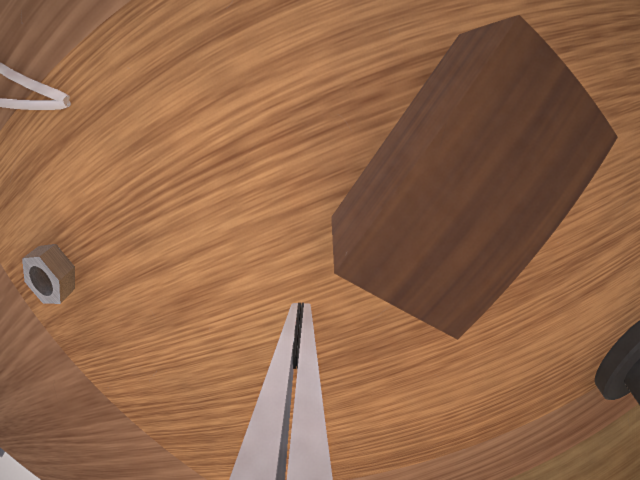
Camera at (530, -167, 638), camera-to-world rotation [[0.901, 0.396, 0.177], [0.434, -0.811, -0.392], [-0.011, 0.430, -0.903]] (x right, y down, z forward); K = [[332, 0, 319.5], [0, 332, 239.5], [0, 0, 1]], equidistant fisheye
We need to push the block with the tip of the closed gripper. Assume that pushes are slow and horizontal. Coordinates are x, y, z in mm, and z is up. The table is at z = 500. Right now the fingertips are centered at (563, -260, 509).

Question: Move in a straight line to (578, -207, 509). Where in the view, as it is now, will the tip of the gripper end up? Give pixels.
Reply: (382, 230)

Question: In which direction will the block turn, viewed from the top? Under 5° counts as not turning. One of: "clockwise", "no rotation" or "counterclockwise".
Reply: no rotation

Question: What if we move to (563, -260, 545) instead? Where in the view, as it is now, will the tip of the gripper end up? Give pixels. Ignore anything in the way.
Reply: (296, 362)

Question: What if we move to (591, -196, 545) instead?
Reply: (448, 264)

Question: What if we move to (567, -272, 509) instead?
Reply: (298, 327)
